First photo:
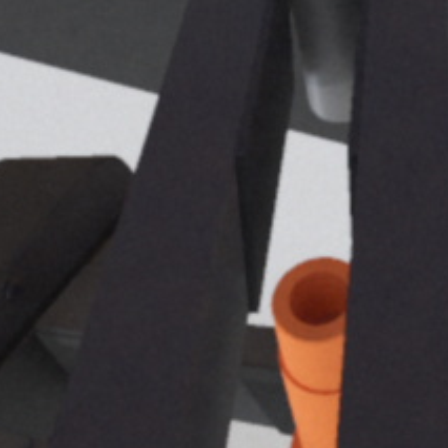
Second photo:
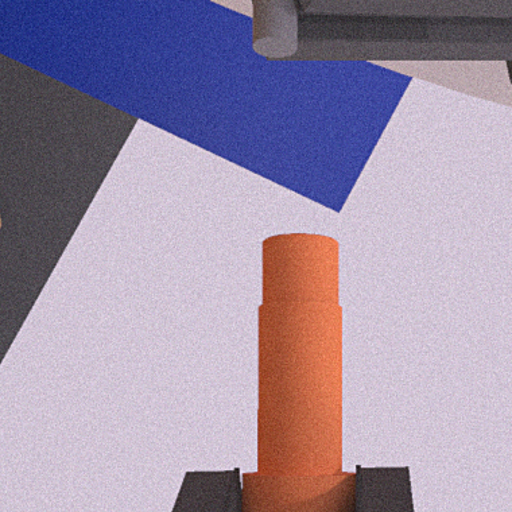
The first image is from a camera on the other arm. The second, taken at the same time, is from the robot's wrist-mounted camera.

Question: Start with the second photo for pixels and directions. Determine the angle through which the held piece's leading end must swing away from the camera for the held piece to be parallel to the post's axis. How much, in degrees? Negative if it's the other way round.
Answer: 0
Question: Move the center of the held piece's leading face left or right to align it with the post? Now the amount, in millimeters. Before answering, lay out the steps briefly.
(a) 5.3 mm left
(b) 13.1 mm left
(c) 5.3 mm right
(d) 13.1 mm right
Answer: Leading end at [300, 242], post at [274, 47]
Gap along the axis ≈ 42.4 mm
Pushed straight on, it lands at [301, 31]
Its miss has a component of 26.1 px right
Scale that way ≈ 4.92 px/mm
Offset = 26.1 / 4.92 = 5.3 mm
Answer: a
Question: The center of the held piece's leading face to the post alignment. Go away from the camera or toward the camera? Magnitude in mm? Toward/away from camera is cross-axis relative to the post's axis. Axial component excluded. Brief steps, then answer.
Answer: The second photo: leading end at [300, 242], post at [274, 47]
The first photo: leading end at [319, 297], post at [343, 95]
Let g be the gap along the axis, d the offset away from the second photo's camera, and s the offset to the right in the second photo
s ≈ 5.3 mm
In the second photo it looks 35.1 mm out along the axis: 0.9 g + 0.43 d - 0.01 s = 35.1
In the first photo it looks -8.9 mm across the axis (right is positive): 0.84 d - 0.54 s = -8.9
Solving: g = 42.5 mm, d = -7.2 mm
Answer: 7.2 mm away
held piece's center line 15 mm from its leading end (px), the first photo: [331, 352]
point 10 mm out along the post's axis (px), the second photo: [274, 94]
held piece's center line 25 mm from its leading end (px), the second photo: [300, 368]
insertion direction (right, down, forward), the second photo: [0.00, -1.00, 0.04]
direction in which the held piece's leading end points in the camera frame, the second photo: [0.00, -1.00, 0.04]
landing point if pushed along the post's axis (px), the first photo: [278, 111]
